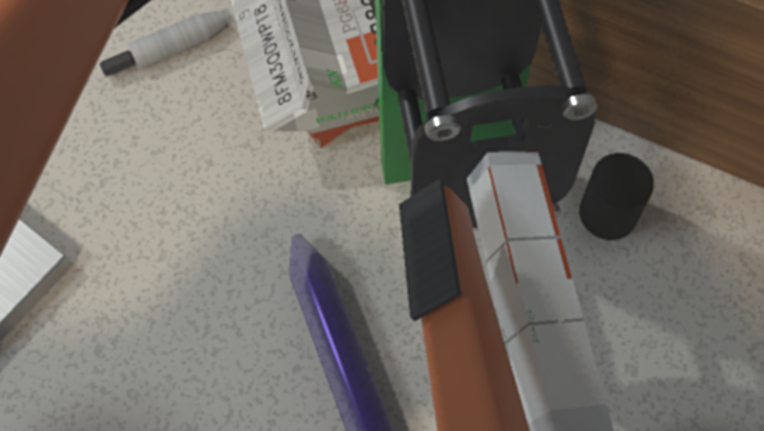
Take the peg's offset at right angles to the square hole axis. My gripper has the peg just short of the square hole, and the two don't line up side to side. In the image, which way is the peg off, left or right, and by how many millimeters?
Left, 1 mm

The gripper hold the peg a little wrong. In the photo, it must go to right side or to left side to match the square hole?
Right side

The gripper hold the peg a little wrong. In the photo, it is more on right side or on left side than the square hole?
Left side

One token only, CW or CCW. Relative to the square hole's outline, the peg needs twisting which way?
CCW

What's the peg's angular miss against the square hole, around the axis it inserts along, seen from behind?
17 degrees clockwise

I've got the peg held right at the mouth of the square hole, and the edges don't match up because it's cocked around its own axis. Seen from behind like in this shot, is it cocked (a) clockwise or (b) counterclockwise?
a
